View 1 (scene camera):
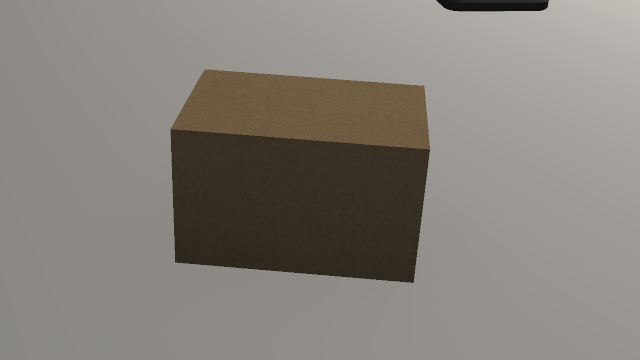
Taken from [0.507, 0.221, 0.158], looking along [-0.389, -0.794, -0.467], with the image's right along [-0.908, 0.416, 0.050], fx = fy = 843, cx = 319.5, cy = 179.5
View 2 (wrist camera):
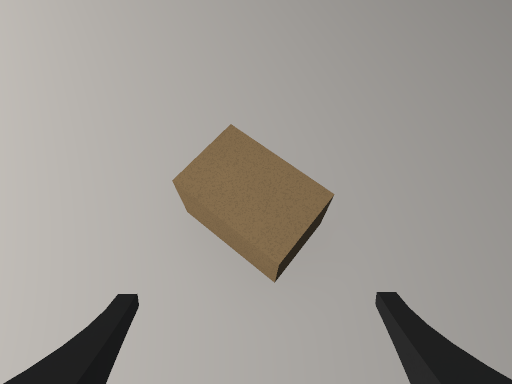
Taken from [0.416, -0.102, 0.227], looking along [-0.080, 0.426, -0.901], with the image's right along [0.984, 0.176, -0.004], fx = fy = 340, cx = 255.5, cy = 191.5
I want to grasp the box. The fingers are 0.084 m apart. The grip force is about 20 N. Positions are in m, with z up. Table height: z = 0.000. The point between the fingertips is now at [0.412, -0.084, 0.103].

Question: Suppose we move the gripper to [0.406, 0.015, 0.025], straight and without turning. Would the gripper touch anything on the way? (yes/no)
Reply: yes

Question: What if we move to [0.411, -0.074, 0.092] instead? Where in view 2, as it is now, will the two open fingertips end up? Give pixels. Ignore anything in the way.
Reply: [151, 276] and [364, 274]

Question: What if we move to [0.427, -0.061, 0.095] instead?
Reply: [198, 251] and [409, 249]
